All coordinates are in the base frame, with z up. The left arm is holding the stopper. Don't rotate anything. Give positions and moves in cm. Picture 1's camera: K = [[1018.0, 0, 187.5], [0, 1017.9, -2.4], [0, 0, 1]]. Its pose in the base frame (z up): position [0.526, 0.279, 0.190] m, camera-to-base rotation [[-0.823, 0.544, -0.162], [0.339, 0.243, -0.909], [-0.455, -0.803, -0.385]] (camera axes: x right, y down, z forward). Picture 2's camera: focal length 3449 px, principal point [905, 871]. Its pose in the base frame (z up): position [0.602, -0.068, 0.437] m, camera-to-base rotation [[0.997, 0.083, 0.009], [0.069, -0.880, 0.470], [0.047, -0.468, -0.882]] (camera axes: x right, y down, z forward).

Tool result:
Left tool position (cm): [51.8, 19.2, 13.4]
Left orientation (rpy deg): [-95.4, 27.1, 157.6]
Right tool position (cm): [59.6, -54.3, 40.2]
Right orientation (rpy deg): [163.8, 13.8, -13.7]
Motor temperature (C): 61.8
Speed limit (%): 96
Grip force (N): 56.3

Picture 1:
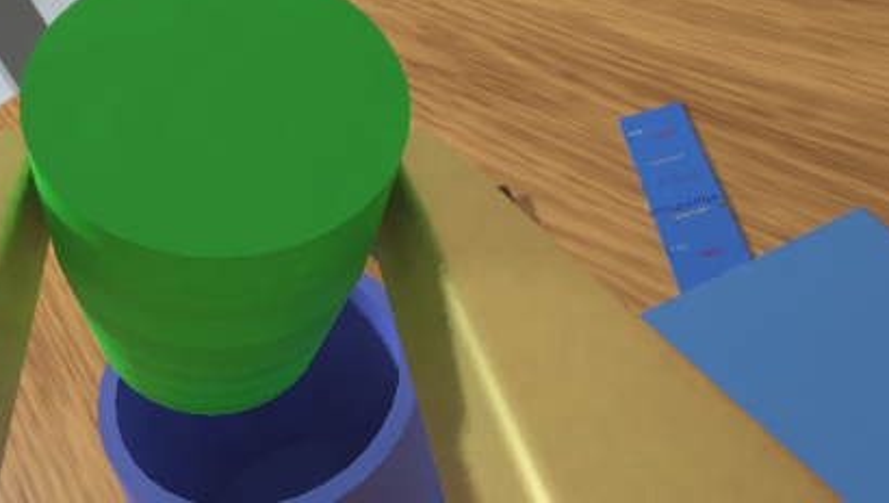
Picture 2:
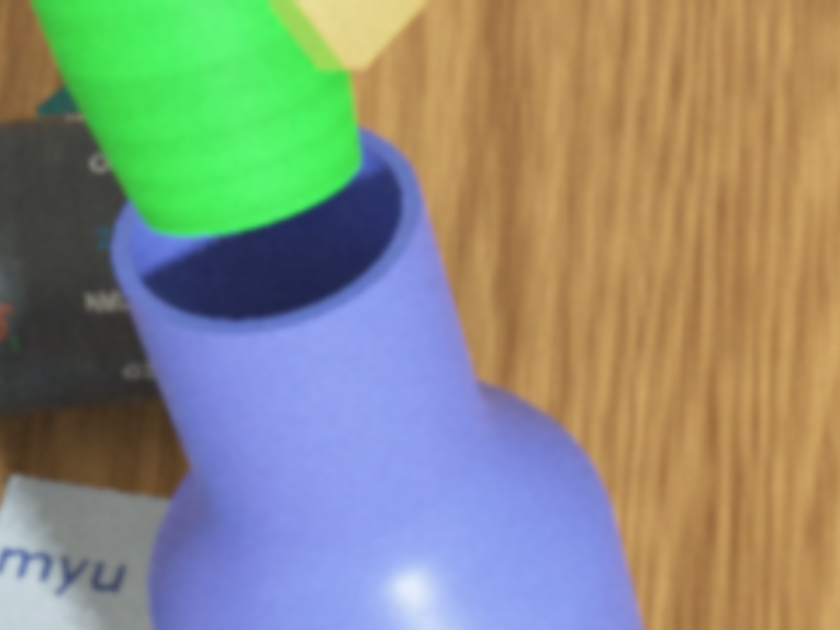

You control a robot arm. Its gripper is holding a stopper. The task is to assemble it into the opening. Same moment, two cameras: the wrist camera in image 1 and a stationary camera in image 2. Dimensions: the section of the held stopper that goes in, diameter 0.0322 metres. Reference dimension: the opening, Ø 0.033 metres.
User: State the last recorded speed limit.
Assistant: 96%
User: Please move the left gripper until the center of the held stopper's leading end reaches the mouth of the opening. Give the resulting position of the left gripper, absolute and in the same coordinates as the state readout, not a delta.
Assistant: [51.8, 19.4, 12.4]
